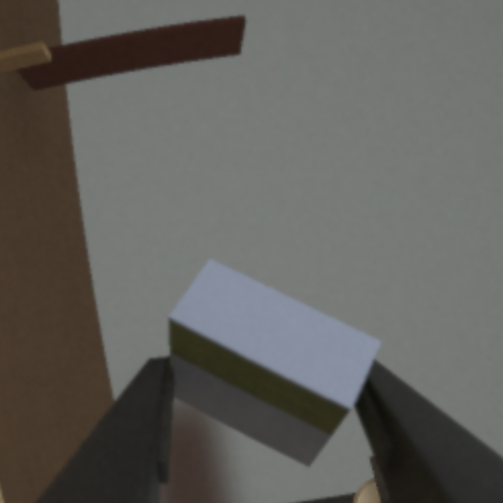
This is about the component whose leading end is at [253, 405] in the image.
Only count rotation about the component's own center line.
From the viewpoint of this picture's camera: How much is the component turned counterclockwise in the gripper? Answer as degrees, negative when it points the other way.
-30
